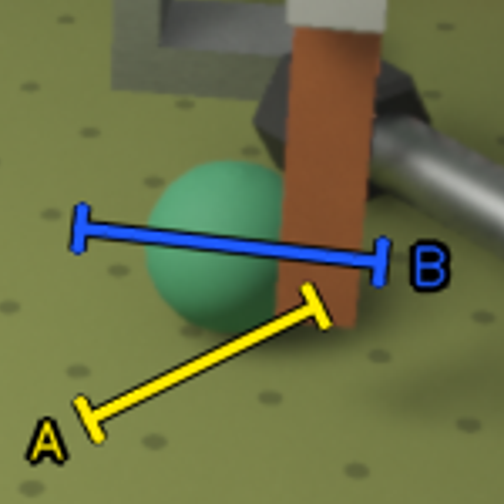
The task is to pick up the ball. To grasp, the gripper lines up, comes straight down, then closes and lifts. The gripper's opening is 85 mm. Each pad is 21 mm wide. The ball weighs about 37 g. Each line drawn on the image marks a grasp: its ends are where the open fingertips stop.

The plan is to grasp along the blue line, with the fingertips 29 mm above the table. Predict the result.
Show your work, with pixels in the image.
Open fingertips: [80, 228] and [380, 262]
Way in: clear.
The fingers overlap it by 20 mm from their tips.
Width at the pads: 47 mm
Once gripped, the pads press on it about 10° from head-on.
Weight: about 37 g
Center of mass: [231, 246], 7 mm horizontally from the middle of where it's gripped
The pads can hold that.
Answer: It's held firmly, and lifts cleanly.
